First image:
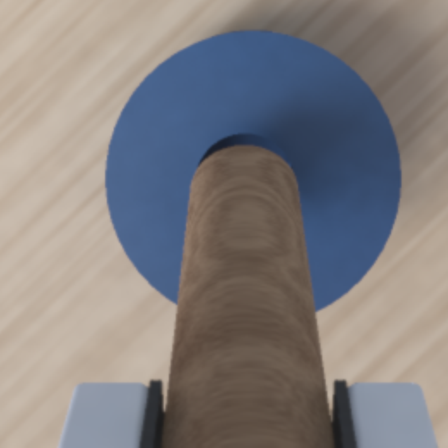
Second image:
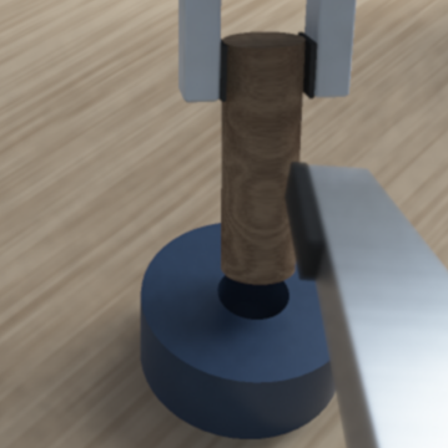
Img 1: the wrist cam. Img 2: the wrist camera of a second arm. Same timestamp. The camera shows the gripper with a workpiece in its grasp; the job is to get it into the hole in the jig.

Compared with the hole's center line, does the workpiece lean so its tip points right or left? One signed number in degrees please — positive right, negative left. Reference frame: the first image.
-1
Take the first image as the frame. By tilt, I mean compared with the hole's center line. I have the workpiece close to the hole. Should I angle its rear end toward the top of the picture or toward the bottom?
Top
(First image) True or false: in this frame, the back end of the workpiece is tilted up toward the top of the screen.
False
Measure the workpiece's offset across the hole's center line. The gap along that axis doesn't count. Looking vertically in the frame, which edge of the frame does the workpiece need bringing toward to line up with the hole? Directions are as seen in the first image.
The bottom edge
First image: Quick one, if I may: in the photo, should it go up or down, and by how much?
Down, 1 mm
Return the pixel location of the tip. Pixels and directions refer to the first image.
[244, 192]
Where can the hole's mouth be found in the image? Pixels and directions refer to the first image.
[244, 183]
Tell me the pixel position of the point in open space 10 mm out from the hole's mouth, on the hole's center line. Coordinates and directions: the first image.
[244, 192]
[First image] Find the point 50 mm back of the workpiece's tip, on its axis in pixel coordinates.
[246, 360]
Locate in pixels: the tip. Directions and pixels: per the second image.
[257, 267]
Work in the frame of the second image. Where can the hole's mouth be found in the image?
[253, 292]
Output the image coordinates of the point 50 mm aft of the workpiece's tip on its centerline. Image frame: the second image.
[261, 128]
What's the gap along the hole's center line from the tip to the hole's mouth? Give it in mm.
14 mm
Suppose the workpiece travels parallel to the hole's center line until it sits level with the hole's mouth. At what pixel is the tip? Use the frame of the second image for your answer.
[253, 294]
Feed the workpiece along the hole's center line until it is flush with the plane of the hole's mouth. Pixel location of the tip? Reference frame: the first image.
[244, 178]
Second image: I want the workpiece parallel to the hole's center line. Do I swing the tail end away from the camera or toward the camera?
toward
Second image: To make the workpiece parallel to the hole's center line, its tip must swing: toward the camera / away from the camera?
away
